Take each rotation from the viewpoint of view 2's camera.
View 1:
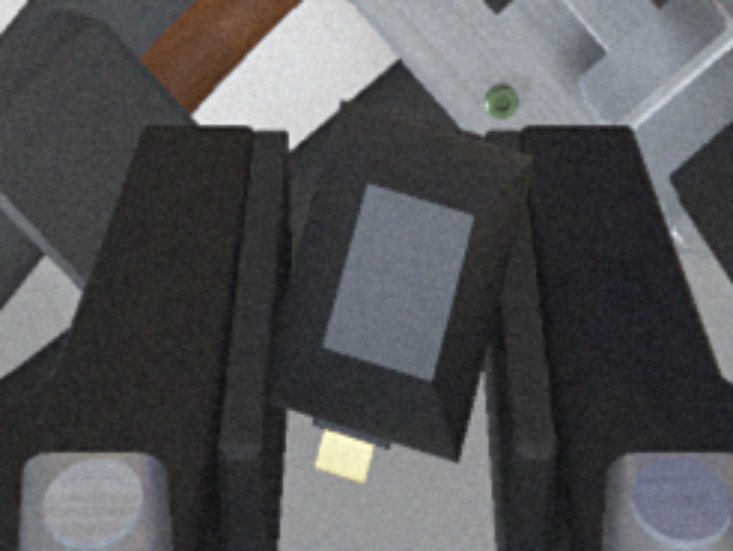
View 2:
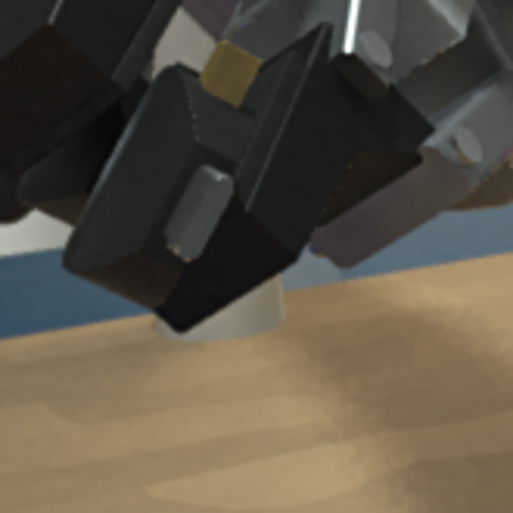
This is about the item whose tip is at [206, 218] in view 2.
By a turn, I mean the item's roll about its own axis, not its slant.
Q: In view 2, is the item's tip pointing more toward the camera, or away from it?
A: toward
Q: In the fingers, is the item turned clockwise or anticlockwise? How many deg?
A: 16° anticlockwise
